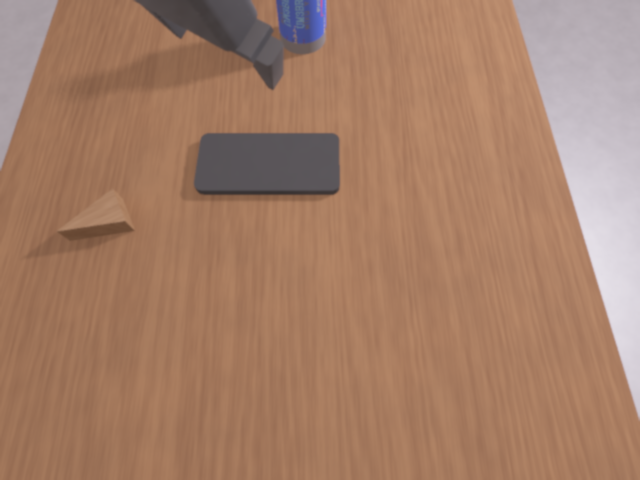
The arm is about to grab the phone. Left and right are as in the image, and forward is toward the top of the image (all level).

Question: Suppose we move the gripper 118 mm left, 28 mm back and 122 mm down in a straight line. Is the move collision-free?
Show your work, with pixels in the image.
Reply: Path of the gripper's tip: (228, 55) to (129, 180)
Height above the table: 137 mm to 15 mm
Nothing is in the way.
Answer: Yes
